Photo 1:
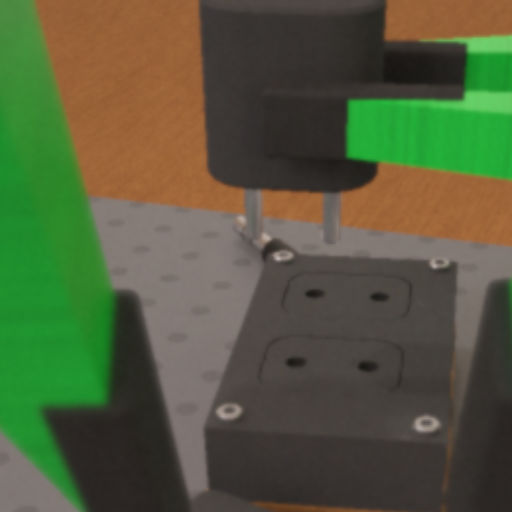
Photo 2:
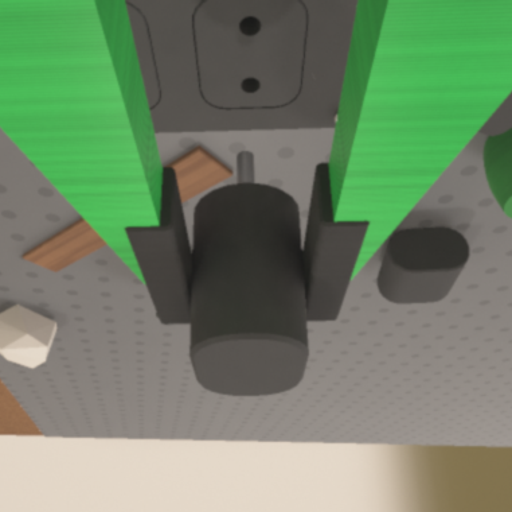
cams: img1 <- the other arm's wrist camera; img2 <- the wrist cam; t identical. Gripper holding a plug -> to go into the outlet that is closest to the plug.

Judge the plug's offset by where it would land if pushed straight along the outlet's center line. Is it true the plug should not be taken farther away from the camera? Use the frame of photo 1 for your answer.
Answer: Yes
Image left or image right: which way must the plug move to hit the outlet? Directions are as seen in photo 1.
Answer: Image right
